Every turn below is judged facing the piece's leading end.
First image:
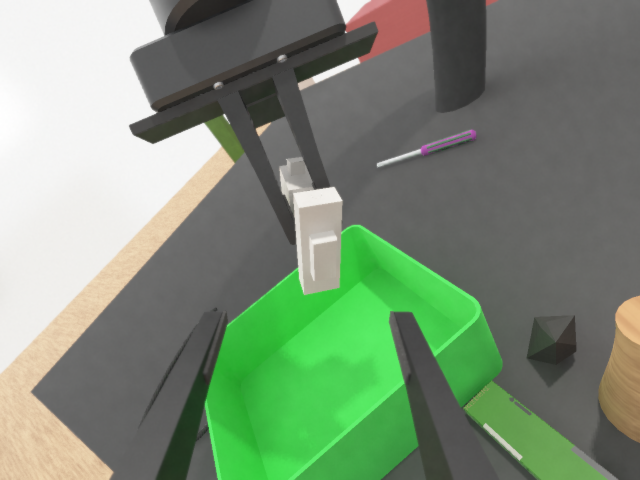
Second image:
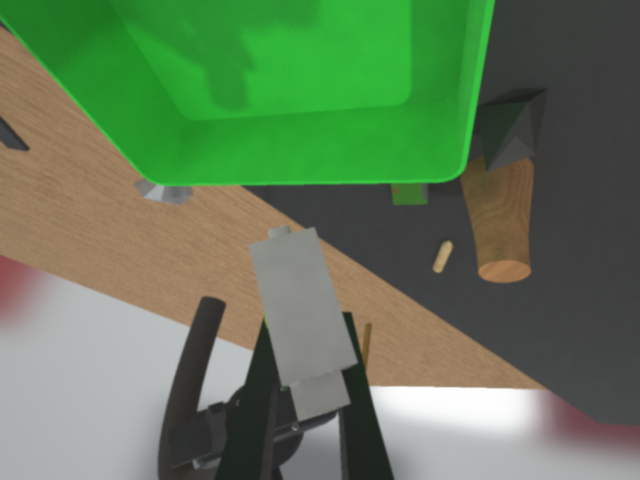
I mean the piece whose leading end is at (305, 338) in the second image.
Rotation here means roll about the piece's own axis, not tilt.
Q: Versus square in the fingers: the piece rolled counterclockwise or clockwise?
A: clockwise
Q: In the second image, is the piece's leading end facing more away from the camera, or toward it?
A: away
